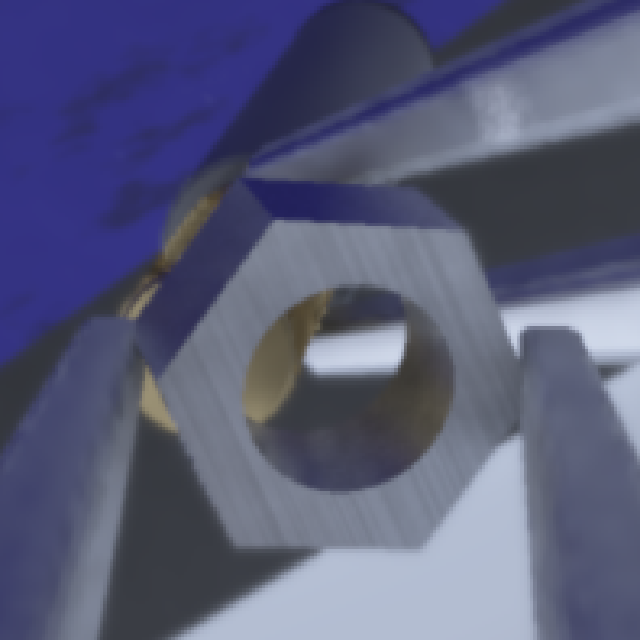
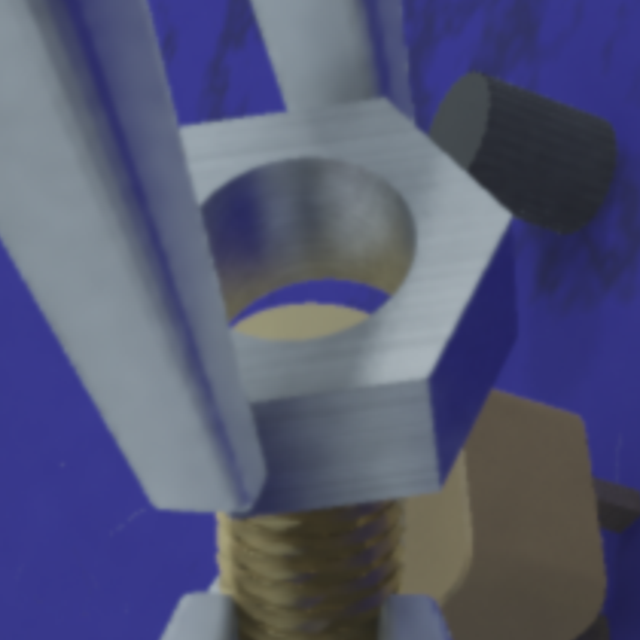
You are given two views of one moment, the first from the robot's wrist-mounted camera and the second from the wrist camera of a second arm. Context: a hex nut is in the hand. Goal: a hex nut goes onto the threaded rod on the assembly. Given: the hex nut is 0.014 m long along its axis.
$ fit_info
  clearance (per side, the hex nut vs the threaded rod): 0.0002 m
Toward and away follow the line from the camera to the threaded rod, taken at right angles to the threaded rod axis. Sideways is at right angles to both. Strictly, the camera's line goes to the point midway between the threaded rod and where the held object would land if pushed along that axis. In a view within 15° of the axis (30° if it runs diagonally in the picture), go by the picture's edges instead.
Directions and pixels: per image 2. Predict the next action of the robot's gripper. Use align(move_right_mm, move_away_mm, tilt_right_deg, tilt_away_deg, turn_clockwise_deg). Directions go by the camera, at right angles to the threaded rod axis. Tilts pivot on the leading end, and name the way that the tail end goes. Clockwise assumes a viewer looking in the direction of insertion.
align(-0.6, 10.2, 7, 20, 0)
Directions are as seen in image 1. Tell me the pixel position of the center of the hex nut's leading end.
(308, 335)
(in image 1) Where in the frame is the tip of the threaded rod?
(204, 355)
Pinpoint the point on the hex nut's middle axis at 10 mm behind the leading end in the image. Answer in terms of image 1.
(338, 374)
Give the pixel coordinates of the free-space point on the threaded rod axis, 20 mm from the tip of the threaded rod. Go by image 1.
(157, 438)
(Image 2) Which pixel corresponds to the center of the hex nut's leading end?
(319, 365)
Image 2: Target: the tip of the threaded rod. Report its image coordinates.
(312, 351)
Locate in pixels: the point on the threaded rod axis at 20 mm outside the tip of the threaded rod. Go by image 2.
(313, 122)
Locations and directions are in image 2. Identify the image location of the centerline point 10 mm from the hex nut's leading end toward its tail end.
(304, 279)
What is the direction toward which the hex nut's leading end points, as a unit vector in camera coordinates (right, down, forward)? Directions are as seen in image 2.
[0.10, 0.58, 0.81]
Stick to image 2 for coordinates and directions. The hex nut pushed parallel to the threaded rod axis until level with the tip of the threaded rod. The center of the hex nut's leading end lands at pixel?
(319, 423)
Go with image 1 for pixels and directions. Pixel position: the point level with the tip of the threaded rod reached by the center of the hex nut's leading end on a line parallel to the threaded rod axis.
(316, 316)
